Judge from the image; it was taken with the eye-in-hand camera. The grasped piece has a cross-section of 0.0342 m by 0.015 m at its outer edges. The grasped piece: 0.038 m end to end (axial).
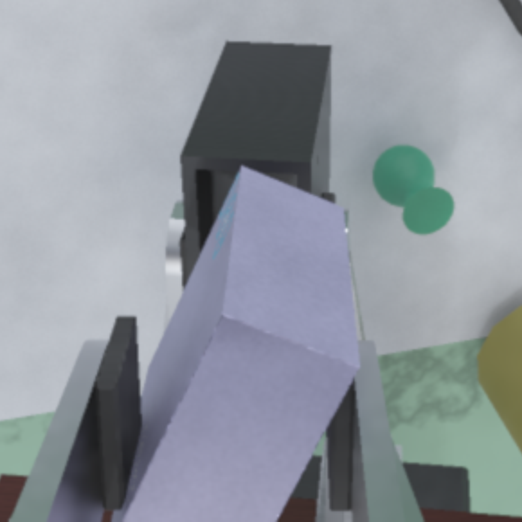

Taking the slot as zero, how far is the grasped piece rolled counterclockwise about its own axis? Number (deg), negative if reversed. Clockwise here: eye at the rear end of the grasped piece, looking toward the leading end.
-24
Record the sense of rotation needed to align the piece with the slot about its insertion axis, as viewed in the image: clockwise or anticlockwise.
anticlockwise
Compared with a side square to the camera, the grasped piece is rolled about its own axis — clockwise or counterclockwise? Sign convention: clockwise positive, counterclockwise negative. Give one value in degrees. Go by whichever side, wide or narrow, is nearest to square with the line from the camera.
18
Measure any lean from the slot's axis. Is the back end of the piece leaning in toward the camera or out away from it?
toward
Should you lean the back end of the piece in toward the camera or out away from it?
away
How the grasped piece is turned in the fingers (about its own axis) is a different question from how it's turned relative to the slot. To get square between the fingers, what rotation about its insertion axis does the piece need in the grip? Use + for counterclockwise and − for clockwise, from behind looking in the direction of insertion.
24°
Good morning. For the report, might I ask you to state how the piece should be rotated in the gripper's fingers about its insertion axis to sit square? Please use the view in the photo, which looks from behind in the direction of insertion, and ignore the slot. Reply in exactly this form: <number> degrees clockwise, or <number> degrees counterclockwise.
24 degrees counterclockwise
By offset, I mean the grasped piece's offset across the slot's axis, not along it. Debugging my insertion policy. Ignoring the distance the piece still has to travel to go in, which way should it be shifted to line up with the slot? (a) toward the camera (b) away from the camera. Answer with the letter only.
b
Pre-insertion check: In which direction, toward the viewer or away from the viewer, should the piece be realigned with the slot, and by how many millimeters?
Away from the viewer, 10.9 mm
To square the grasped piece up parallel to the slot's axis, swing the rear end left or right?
left
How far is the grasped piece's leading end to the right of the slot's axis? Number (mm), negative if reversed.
0.2
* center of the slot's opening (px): (248, 263)
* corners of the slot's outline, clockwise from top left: (194, 168), (296, 174), (297, 350), (204, 344)
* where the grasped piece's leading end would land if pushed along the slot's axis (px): (262, 209)
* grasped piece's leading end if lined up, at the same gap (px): (228, 346)
